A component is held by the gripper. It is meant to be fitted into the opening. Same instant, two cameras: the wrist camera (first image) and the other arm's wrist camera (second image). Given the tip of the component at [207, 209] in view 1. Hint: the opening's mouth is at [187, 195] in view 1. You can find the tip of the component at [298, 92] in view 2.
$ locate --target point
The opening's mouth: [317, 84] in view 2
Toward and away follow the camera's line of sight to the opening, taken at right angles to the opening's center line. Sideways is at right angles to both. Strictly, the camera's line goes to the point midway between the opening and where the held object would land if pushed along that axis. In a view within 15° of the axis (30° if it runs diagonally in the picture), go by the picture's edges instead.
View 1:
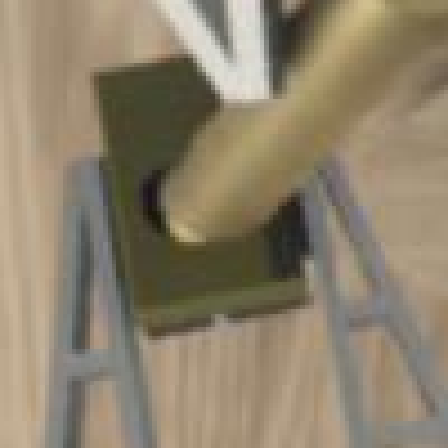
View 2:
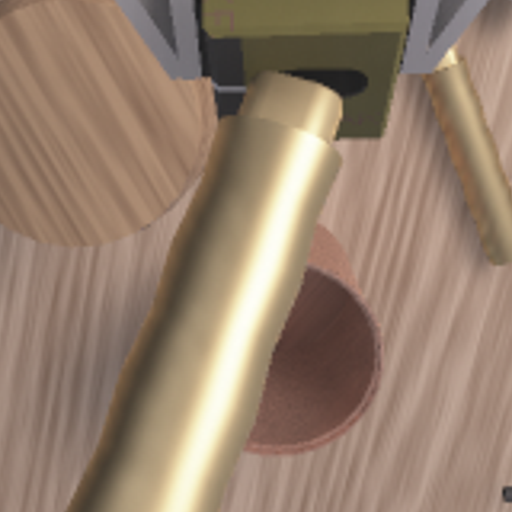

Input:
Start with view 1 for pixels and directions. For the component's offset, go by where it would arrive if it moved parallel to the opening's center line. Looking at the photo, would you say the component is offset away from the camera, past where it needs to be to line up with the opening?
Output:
No

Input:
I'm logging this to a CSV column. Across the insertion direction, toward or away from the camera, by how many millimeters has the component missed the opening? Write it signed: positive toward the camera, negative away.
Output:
3.5

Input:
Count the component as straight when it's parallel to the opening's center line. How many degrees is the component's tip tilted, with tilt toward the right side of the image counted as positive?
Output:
-20°

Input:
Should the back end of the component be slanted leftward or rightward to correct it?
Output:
It should be slanted leftward.

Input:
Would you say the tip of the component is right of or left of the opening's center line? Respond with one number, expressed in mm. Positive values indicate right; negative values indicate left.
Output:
1.7

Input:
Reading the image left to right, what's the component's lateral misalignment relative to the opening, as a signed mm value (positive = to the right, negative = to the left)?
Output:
+1.7 mm

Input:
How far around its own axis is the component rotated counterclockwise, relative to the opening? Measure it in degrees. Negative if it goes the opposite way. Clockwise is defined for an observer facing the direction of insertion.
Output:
4
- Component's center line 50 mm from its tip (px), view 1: [324, 72]
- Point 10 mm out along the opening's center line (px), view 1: [178, 175]
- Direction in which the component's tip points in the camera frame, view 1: [-0.30, 0.33, 0.89]
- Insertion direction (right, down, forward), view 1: [0.05, 0.29, 0.96]
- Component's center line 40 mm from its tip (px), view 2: [183, 406]
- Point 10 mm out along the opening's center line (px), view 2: [320, 159]
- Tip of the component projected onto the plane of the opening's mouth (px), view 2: [297, 75]
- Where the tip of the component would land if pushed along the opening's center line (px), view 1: [209, 213]

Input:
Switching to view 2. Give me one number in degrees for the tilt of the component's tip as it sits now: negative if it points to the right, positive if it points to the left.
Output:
-20°

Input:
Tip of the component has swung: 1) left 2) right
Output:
2
